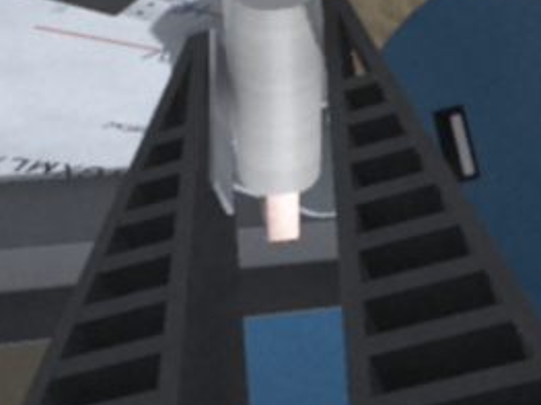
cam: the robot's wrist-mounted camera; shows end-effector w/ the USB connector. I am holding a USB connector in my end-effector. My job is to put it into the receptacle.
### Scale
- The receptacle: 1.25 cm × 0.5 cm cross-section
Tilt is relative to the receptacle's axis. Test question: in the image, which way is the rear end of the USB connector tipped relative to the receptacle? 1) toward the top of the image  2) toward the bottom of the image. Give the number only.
1

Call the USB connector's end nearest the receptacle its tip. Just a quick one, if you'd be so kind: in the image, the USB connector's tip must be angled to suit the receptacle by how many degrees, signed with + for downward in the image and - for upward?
-19°

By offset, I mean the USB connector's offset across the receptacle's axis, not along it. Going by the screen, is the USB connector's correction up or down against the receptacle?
The correction is up on the screen.

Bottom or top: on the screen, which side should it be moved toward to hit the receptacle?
top

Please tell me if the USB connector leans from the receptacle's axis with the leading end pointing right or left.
Left

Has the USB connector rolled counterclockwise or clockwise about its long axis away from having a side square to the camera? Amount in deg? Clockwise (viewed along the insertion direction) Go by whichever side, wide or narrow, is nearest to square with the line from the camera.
7° counterclockwise

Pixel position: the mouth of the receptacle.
(456, 144)

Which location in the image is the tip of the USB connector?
(277, 204)

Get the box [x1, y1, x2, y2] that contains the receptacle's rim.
[431, 103, 481, 186]

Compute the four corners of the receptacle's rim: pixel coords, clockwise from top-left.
(431, 111), (462, 103), (481, 178), (449, 186)

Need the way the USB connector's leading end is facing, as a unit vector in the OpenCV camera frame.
[-0.02, 0.63, 0.78]

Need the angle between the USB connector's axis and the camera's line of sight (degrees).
35

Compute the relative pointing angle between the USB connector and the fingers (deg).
82

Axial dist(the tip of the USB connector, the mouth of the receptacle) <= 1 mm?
No

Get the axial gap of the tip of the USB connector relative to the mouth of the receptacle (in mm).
18

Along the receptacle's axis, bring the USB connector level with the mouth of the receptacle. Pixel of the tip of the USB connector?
(309, 236)
